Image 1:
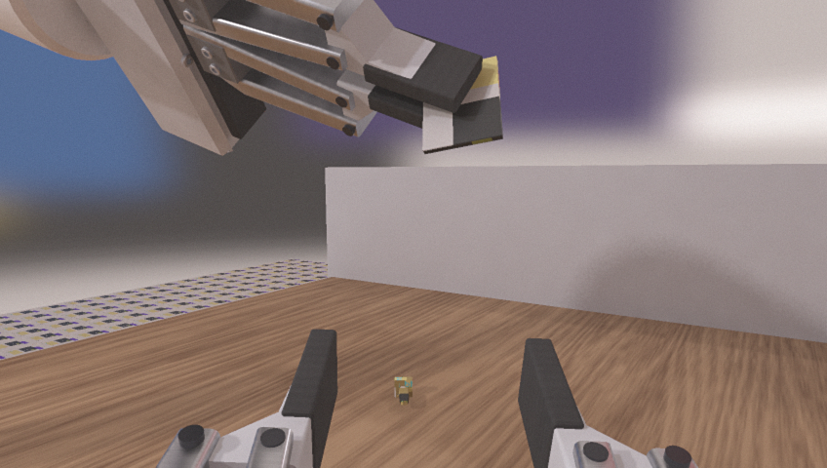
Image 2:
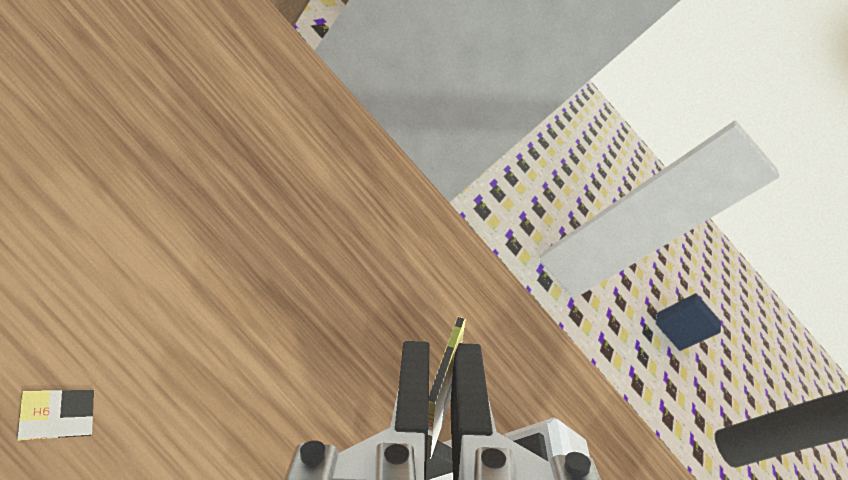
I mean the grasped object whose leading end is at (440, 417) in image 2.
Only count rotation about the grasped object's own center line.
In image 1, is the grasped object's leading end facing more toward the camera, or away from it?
Toward
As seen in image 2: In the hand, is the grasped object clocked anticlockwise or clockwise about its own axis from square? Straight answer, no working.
Clockwise
